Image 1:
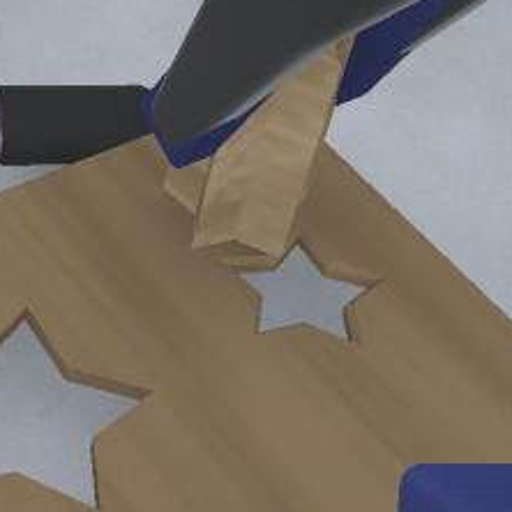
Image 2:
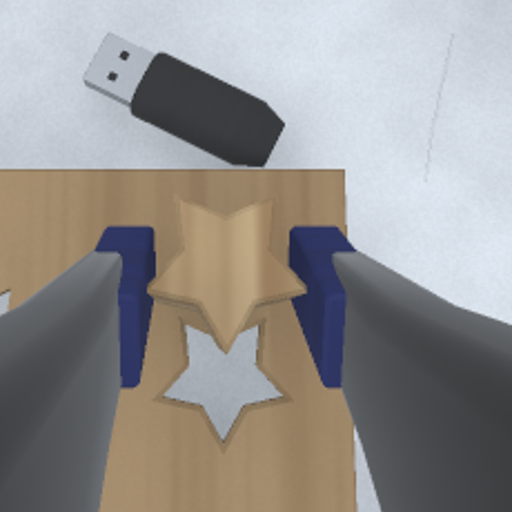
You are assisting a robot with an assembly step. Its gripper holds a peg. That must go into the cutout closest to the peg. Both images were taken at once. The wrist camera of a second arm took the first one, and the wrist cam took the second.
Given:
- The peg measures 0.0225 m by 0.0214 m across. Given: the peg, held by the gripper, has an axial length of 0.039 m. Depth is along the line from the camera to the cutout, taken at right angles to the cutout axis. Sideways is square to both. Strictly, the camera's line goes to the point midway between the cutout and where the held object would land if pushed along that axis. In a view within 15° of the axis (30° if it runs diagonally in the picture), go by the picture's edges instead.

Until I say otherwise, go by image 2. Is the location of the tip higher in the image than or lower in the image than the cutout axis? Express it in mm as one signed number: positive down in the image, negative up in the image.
-17.3

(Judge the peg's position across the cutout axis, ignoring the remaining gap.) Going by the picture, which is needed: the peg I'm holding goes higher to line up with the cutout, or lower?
lower

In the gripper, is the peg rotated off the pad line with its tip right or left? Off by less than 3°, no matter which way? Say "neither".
neither

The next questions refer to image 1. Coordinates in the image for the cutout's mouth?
(304, 286)

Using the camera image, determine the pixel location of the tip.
(233, 213)

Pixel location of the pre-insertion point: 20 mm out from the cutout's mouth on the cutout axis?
(337, 192)

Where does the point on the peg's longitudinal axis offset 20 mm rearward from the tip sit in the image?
(260, 117)

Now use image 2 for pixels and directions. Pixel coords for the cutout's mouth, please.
(223, 377)

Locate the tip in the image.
(217, 284)

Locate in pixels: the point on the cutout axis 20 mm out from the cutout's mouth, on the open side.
(227, 385)

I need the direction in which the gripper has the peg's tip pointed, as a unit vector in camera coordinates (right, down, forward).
[0.00, 0.16, 0.99]

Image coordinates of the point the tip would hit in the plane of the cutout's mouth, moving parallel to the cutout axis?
(217, 284)

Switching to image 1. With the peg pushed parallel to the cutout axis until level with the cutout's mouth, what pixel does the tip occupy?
(231, 218)

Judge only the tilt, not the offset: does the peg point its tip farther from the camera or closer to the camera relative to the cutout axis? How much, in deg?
0°
